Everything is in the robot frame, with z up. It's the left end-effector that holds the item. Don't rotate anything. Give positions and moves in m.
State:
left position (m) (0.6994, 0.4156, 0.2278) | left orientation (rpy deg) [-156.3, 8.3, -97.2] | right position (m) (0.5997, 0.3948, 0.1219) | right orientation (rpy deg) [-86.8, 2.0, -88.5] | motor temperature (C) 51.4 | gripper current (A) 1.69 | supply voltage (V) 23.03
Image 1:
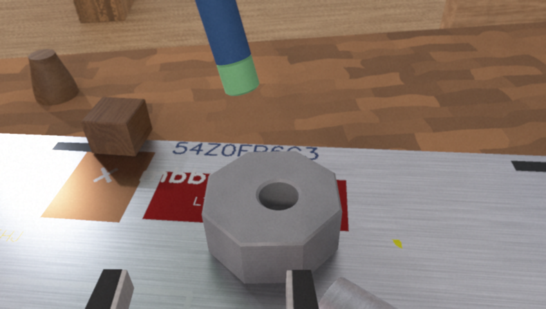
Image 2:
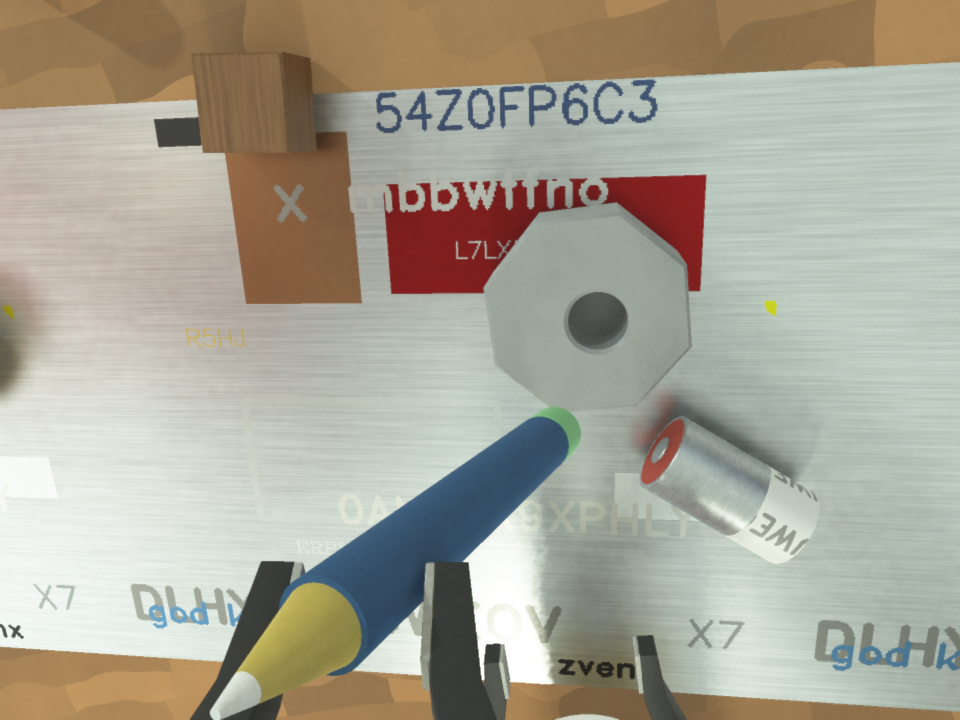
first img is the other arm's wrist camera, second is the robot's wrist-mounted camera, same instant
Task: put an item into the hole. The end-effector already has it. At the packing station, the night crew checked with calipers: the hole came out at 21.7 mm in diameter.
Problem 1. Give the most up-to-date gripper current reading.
1.69 A
